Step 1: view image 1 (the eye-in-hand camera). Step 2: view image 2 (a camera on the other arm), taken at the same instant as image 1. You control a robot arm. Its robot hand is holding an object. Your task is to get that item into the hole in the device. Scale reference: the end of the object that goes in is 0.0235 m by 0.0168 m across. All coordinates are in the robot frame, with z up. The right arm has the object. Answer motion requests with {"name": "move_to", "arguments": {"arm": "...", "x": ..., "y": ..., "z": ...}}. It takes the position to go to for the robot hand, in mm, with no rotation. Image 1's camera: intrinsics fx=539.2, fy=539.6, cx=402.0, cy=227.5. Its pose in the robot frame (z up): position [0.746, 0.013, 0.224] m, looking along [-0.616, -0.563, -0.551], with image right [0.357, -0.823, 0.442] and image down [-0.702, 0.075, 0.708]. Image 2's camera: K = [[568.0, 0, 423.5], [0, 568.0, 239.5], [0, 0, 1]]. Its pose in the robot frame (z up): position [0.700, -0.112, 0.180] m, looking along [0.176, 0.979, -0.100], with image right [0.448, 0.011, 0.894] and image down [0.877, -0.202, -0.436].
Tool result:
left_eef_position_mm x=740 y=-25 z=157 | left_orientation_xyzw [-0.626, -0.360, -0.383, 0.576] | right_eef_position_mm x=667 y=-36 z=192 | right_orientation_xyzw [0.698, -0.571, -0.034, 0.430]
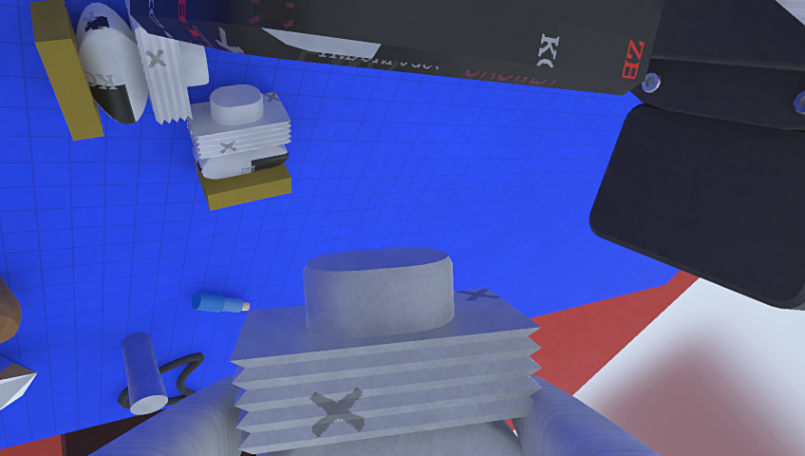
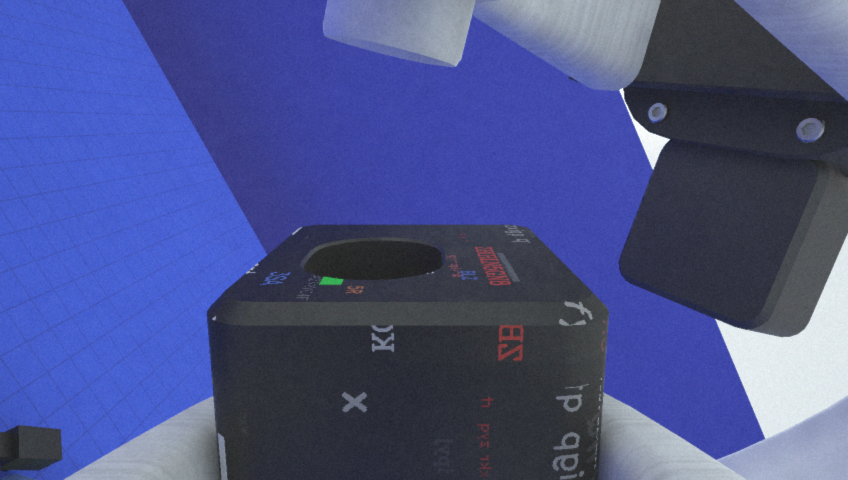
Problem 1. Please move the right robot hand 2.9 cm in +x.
{"name": "move_to", "arguments": {"arm": "right", "x": 696, "y": -36, "z": 192}}
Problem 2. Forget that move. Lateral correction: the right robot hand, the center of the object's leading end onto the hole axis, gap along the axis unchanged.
{"name": "move_to", "arguments": {"arm": "right", "x": 666, "y": -33, "z": 190}}
